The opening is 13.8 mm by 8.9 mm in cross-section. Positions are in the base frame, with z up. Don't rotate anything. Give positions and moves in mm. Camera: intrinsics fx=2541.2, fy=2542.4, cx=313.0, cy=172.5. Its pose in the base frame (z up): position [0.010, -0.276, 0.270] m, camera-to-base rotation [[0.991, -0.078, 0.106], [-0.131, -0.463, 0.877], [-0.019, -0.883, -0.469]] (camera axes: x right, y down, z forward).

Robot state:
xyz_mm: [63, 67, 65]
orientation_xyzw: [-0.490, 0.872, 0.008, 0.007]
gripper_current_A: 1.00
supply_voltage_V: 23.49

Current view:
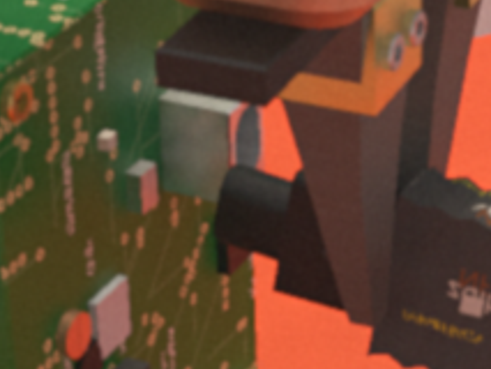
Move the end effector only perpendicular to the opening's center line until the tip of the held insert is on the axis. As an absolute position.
[72, 80, 67]

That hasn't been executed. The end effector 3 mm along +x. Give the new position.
[66, 67, 65]

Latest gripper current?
1.00 A
